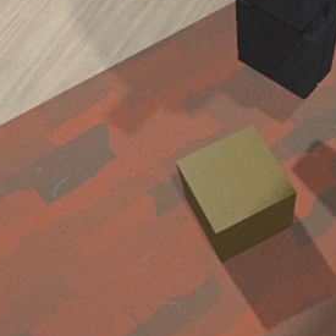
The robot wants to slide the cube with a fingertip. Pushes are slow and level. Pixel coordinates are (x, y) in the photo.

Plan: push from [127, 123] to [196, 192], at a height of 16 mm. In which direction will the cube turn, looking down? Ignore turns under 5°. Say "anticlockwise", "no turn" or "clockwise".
anticlockwise
